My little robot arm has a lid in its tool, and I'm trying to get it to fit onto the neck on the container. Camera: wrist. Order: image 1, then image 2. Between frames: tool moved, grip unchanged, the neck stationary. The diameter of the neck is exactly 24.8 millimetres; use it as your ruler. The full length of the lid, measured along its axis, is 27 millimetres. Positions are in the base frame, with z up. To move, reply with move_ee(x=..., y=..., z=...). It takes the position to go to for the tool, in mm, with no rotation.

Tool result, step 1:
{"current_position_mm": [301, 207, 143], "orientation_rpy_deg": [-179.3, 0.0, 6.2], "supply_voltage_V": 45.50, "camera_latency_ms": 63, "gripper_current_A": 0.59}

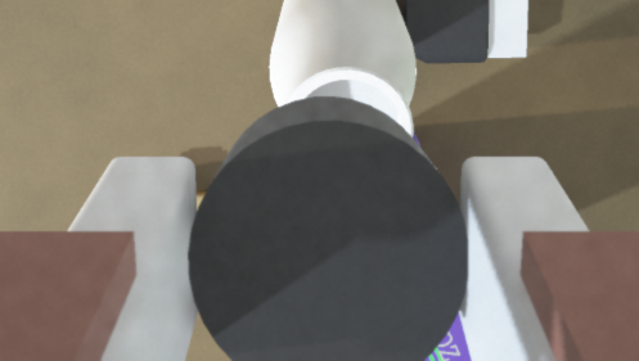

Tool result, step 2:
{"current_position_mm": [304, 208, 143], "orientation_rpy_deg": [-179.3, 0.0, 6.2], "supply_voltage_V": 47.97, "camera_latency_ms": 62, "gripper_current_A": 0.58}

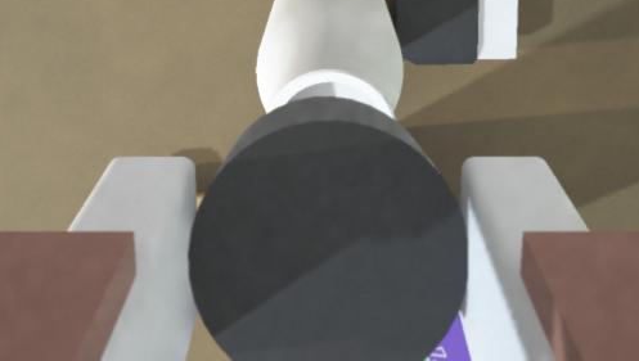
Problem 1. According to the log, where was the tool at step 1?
[301, 207, 143]

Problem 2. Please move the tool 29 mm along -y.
move_ee(x=304, y=179, z=143)
